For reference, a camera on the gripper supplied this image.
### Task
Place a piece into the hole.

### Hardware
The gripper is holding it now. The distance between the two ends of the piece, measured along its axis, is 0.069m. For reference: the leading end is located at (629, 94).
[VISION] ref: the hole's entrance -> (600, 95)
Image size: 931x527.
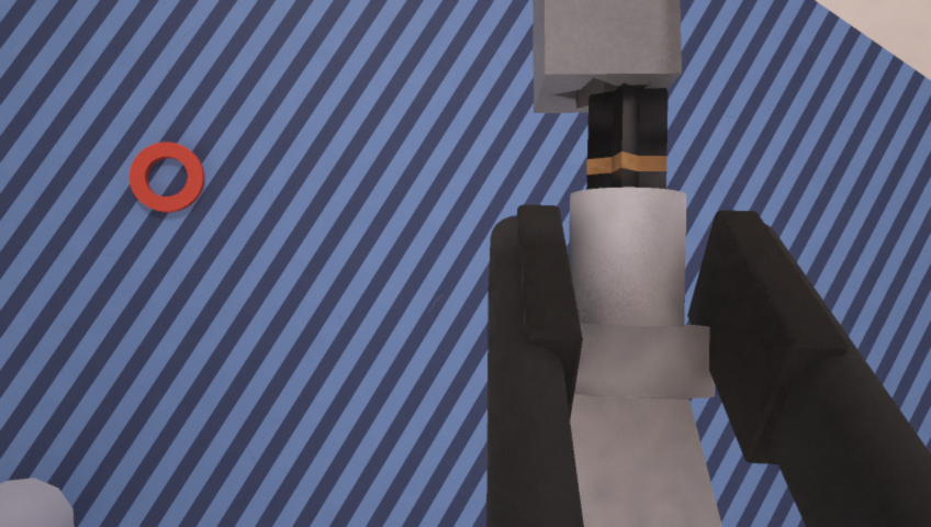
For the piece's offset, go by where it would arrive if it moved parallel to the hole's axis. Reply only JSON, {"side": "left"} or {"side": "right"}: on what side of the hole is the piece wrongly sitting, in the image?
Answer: {"side": "right"}
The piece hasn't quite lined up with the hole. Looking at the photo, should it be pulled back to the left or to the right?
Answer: It should be pulled back to the left.
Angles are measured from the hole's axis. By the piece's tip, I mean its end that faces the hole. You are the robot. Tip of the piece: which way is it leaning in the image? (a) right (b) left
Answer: a
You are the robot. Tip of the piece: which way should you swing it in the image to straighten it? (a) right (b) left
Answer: b
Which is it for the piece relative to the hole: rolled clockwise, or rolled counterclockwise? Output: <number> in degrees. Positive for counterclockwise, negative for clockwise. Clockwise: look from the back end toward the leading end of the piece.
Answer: 3
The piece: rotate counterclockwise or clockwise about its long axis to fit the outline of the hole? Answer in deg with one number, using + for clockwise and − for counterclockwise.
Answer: 3
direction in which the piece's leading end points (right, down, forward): [0.03, -1.00, 0.04]
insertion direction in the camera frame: [0.00, -1.00, 0.06]
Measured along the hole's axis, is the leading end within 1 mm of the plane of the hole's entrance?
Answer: yes
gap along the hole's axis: 0.4 mm
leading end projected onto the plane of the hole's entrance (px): (629, 92)
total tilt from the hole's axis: 2°
